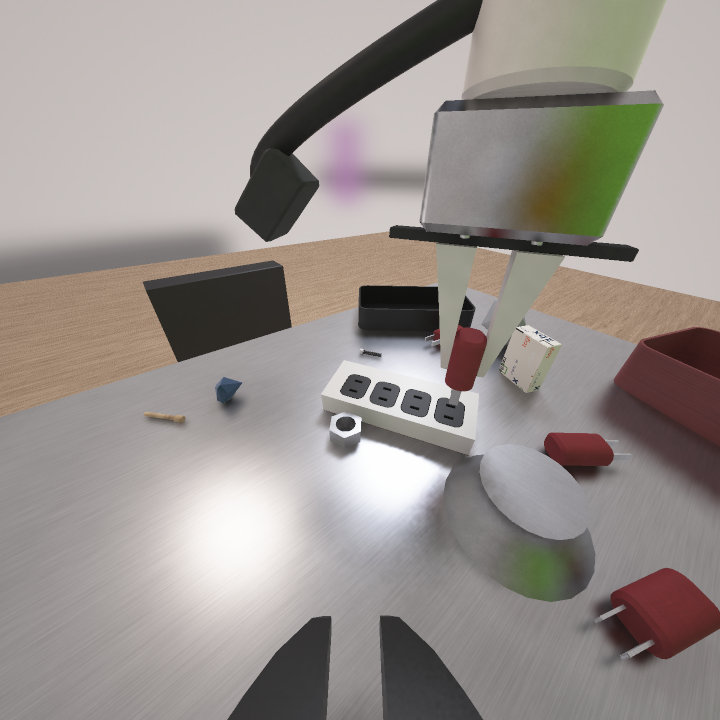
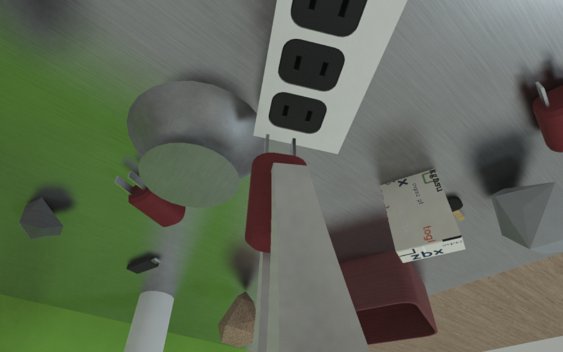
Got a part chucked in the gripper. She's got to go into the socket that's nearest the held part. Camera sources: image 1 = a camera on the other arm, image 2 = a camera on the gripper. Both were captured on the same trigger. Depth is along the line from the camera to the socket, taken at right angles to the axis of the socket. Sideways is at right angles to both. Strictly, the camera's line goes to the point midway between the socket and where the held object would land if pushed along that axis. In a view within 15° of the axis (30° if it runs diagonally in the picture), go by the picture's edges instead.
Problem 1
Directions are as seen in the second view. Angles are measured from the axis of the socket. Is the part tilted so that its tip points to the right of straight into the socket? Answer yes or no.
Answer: no
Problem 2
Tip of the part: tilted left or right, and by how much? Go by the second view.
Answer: Left by 6°
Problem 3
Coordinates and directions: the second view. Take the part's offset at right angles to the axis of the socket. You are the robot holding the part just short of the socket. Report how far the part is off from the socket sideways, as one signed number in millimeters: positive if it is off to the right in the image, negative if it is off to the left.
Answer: -7 mm
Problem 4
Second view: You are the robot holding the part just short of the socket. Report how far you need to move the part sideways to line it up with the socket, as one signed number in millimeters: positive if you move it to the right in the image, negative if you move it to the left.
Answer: +7 mm
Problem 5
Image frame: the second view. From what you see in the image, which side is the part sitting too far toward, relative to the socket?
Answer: The left
